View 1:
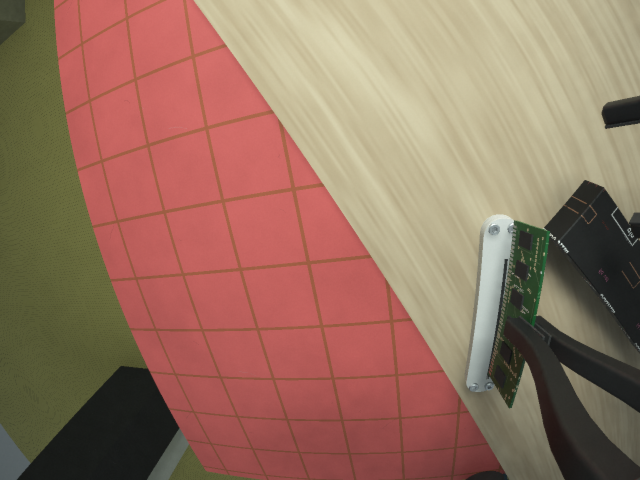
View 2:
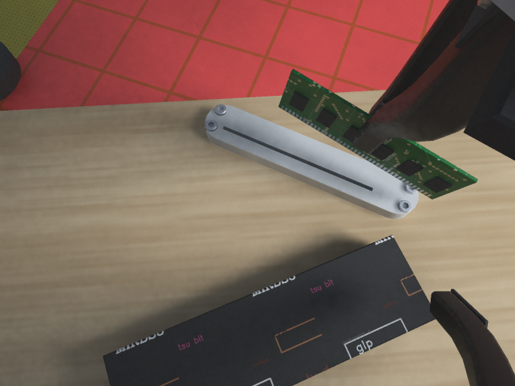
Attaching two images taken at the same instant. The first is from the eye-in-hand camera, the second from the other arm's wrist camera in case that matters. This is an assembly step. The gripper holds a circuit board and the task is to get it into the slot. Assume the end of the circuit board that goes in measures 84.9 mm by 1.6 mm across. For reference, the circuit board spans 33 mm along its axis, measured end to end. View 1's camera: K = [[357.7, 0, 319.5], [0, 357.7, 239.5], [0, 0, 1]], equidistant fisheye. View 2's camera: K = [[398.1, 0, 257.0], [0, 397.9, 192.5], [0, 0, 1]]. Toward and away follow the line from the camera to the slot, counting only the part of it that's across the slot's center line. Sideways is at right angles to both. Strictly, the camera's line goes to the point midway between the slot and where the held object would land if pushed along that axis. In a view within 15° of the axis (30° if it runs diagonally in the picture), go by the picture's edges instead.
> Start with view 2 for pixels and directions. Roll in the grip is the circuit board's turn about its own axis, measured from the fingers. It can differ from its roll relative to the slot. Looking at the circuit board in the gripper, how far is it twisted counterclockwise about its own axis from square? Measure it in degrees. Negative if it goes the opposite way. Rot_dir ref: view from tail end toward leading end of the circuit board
-1.3
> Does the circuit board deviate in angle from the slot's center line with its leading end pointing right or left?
Left
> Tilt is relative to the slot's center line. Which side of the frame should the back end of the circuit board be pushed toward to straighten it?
Left
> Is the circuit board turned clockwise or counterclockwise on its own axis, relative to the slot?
Clockwise
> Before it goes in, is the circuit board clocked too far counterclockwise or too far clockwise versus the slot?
clockwise
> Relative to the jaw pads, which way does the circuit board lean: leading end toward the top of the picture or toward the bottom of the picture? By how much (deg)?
Hard to tell from this view: somewhere between 13.0° up and 16.0° down. A closer look or another angle would help.
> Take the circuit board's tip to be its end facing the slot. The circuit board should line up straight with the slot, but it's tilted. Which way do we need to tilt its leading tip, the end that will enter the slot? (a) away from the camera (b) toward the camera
b
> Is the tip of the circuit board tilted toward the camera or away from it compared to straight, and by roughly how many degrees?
Away from the camera, 6.2°
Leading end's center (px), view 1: (504, 302)
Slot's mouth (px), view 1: (497, 325)
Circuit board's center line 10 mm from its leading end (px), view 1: (511, 309)
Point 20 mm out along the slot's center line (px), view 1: (506, 344)
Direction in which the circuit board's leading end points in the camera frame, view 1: [0.09, -0.19, 0.98]
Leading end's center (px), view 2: (355, 151)
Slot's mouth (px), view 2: (295, 157)
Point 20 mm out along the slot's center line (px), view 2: (299, 138)
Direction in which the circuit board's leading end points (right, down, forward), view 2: [-0.10, 0.22, 0.97]
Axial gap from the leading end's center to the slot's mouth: 19.2 mm
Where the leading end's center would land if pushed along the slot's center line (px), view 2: (346, 168)
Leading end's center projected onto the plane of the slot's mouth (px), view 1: (494, 285)
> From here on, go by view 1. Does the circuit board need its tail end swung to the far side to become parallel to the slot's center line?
Yes
